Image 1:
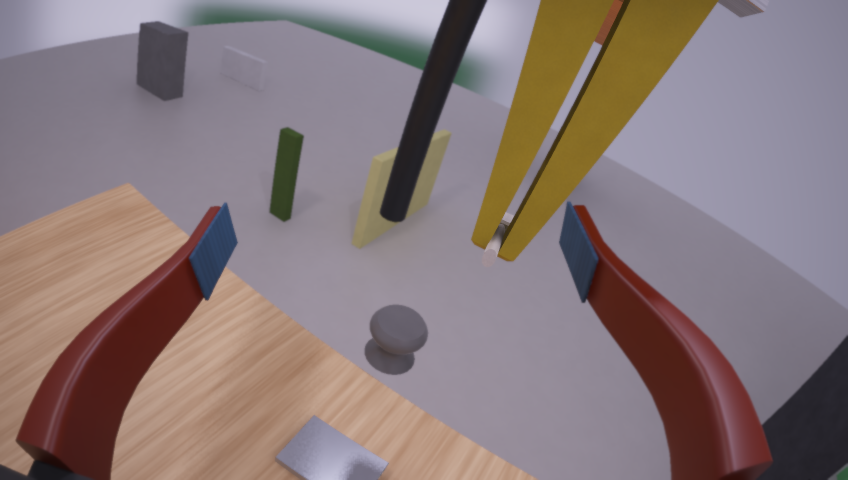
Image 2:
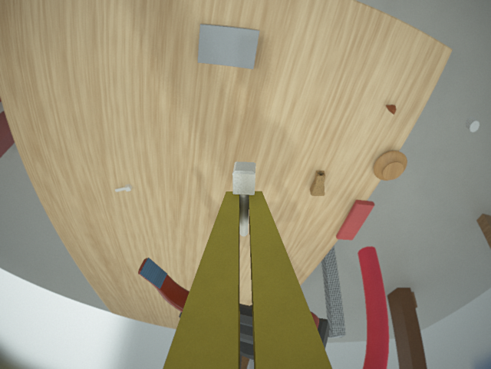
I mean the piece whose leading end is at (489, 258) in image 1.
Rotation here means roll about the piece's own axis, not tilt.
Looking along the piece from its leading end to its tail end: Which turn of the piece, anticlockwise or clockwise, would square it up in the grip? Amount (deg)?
clockwise, 4°
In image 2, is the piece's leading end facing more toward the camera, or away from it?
away
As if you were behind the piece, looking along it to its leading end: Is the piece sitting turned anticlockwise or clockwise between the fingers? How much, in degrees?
clockwise, 4°
